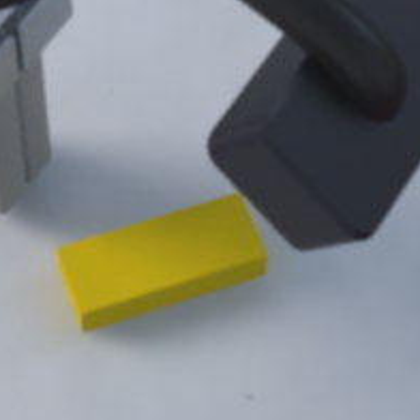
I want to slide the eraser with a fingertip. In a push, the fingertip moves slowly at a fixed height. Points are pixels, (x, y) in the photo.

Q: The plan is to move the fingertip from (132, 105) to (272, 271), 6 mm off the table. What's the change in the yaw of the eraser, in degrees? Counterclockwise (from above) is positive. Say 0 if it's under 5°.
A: -51
